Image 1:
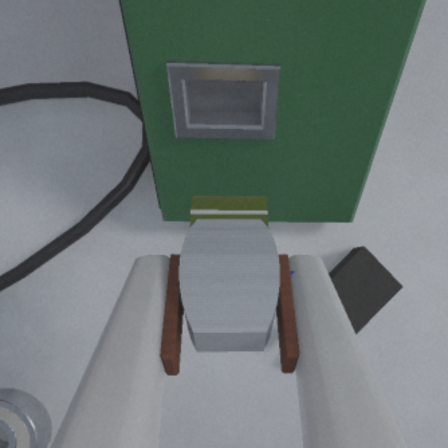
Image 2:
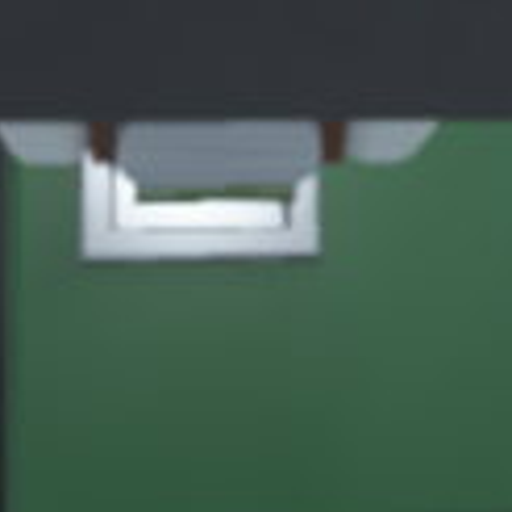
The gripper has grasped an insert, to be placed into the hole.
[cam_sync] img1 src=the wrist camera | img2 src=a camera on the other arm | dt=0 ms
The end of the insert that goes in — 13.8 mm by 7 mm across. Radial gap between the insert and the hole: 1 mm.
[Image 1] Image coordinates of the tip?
x=229, y=209

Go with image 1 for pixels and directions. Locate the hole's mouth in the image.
x=224, y=105

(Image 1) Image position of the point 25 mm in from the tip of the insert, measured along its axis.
x=230, y=322

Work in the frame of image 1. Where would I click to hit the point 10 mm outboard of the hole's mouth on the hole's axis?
x=224, y=132

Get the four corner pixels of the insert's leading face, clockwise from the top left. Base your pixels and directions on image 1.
x=193, y=195, x=264, y=196, x=262, y=221, x=196, y=221

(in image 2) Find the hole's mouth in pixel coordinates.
x=200, y=180

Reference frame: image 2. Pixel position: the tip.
x=214, y=167

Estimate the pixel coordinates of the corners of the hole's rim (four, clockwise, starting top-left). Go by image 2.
x=114, y=137, x=282, y=136, x=285, y=223, x=115, y=225

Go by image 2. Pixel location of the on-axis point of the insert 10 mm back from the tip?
x=216, y=131

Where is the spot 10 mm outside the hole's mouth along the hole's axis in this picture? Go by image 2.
x=201, y=140

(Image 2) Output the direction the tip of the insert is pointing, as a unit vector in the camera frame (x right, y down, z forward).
[-0.21, 0.28, 0.94]

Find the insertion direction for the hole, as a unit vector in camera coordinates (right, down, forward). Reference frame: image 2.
[-0.20, 0.35, 0.91]

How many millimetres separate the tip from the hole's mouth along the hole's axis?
23 mm

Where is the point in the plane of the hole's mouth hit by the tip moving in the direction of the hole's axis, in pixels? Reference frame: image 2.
x=209, y=258

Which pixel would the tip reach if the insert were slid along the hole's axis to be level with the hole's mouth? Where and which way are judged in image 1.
x=228, y=140

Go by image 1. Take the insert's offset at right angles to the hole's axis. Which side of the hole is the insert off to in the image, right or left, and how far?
Right, 1 mm

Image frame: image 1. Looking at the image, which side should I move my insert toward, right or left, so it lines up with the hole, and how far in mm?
Left, 1 mm

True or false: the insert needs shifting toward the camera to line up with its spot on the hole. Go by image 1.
True

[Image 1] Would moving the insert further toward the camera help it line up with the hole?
Yes

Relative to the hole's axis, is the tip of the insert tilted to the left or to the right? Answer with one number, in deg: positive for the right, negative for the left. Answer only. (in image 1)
0

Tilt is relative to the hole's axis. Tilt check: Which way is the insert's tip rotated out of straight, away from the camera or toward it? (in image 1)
The tip is rotated 4° toward the camera.

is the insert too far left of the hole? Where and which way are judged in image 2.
no

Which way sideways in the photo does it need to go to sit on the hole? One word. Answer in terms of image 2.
left

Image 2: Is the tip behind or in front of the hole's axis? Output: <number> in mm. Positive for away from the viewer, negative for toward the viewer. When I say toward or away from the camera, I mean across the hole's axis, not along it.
-8
